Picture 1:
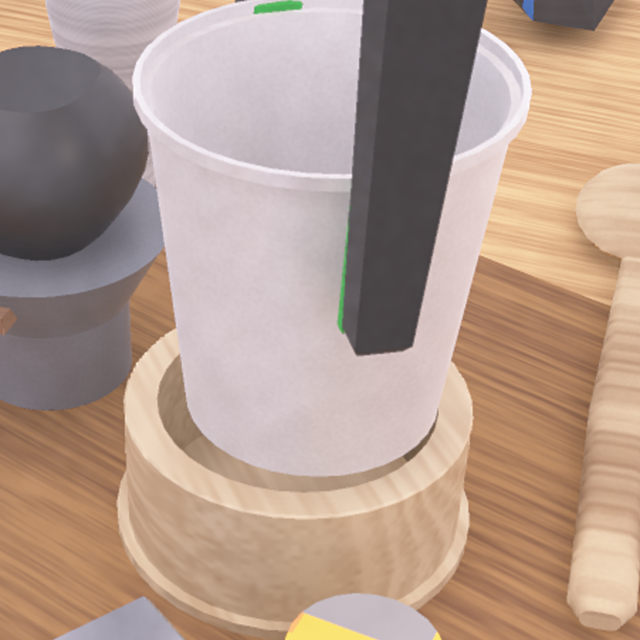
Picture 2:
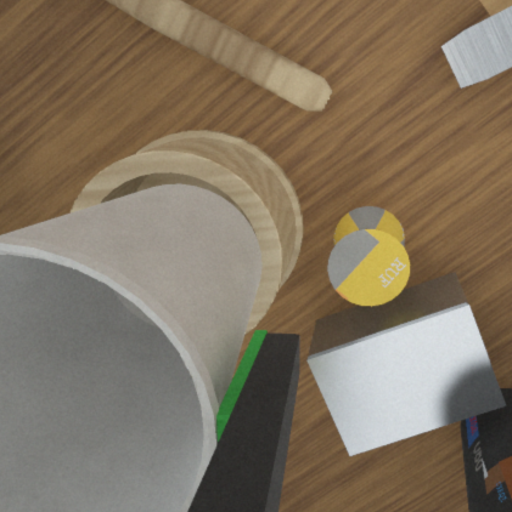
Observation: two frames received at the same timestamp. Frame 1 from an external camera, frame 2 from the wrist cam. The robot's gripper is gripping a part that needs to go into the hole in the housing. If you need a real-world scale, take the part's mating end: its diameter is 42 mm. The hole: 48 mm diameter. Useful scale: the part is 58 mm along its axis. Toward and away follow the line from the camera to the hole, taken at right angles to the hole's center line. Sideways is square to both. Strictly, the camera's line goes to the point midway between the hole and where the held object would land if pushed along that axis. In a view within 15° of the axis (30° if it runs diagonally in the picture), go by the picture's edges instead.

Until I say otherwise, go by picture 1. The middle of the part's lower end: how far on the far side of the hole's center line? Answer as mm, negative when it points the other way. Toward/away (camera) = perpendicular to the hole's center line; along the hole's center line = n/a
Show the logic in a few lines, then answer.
Picture 1: leading end at (311, 393), hole at (297, 398)
Picture 2: leading end at (182, 261), hole at (172, 258)
Let g be the gap along the axis, d the offset away from picture 1's camera, and s the offset to the right in picture 1
s ≈ 2.4 mm
In picture 1 it looks 1.0 mm out along the axis: 0.78 g + 0.63 d = 1.0
In picture 2 it looks 2.3 mm across the axis (down is positive): -0.88 d - 0.47 s = 2.3
Solving: g = 4.4 mm, d = -3.9 mm
Answer: -3.9
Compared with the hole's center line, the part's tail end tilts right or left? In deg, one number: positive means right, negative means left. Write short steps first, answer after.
Leading end at (311, 393)
50 mm back along its center line: (326, 126)
If it were straight, that would be at (326, 126)
The difference has a component of 0.1 px right
At about 6.88 px/mm, that's 0.1 / 6.88 = 0.0 mm
Its tail end leans asin(0.0 / 50) = 0° that way
Answer: 0
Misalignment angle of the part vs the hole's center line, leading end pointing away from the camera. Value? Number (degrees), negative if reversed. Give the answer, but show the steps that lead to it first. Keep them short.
If it were straight, the part would be seen about 51° from end-on
It's seen about 51° from end-on
Its tail end leans 51 - 51 = 0°
Answer: 0
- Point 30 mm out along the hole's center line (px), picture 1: (304, 251)
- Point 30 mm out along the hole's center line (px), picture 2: (111, 316)
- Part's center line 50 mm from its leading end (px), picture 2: (52, 394)
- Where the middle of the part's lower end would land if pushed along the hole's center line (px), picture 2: (188, 254)
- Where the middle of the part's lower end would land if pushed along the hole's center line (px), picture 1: (310, 413)
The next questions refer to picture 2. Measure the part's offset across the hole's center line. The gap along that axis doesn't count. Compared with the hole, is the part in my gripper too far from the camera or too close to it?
It's too close to the camera.
